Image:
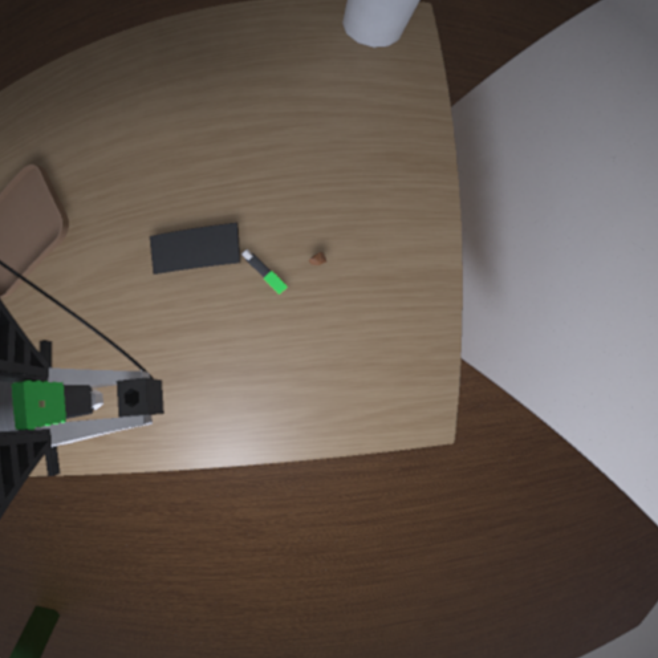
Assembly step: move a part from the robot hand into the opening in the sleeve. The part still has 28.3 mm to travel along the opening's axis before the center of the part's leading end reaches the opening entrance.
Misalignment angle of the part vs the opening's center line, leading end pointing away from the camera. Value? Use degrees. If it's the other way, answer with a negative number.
10.6
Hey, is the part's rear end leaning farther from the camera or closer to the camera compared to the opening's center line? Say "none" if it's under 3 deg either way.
closer
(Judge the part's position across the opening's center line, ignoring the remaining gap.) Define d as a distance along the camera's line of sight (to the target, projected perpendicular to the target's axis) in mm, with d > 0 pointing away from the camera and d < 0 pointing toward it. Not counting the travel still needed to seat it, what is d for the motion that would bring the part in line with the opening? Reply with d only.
-5.2
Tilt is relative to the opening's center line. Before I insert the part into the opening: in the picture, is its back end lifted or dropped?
Dropped
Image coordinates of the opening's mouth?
[131, 397]
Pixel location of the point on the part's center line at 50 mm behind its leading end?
[45, 403]
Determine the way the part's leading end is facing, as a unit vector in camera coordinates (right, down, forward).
[-0.25, -0.05, 0.97]
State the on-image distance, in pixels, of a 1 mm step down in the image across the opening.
1.9
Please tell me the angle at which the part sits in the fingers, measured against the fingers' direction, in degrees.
17.0 deg
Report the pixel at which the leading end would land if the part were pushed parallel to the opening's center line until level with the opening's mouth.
[123, 399]
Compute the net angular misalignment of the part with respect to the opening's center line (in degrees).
10.8 deg
